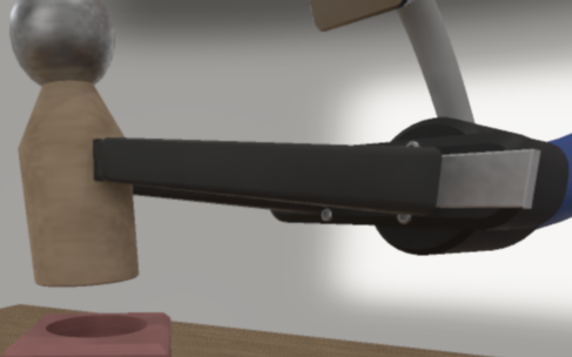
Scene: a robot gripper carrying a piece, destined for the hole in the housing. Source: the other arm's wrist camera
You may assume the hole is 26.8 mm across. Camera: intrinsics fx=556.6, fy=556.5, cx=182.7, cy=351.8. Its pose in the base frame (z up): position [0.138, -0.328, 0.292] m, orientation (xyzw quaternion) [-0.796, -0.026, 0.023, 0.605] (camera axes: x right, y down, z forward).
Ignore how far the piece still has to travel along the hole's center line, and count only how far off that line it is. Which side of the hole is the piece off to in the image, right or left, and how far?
Left, 1.9 mm
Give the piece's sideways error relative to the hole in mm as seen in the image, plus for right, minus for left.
-1.9 mm
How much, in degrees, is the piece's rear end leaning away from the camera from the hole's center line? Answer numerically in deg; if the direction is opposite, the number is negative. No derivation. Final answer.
0.5
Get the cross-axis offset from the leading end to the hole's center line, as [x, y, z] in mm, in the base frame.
[1.6, 1.3, 0.0]
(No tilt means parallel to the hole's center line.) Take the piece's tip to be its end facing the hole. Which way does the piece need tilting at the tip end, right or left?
Left
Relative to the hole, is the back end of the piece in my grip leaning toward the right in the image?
No
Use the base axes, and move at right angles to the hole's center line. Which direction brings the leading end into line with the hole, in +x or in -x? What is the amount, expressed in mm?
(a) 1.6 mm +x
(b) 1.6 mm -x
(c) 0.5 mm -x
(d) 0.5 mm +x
a
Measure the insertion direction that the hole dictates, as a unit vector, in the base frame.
[0.01, 0.00, -1.00]
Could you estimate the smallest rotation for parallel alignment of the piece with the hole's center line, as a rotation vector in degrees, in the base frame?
[0, 3, 0]
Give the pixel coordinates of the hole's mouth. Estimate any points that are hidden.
[97, 325]
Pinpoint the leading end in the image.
[87, 279]
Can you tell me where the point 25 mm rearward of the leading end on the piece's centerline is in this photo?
[77, 177]
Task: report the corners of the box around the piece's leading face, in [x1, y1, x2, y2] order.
[37, 272, 137, 287]
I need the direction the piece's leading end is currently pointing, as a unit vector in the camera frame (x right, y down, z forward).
[0.06, 0.96, 0.27]
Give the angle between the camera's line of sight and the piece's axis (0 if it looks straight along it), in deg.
82.6
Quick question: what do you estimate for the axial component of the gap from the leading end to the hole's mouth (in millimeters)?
12.5
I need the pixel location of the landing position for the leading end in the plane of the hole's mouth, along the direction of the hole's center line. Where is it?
[90, 326]
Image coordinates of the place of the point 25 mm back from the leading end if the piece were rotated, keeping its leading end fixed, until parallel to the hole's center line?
[81, 177]
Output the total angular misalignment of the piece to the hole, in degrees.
2.5
